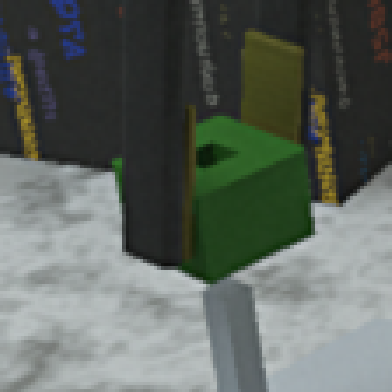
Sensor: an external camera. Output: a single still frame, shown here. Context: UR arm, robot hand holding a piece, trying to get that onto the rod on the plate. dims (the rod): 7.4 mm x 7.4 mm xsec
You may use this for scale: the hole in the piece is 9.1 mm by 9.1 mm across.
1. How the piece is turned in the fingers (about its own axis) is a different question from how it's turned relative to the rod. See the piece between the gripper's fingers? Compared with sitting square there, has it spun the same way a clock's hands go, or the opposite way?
It has spun the same way as a clock's hands, by 15°.
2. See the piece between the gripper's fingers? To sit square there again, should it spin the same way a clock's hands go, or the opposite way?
It should spin the opposite way to a clock's hands, by 15°.
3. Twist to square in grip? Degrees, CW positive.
-15°
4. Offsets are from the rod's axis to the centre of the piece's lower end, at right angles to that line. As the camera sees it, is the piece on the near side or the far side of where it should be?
the near side
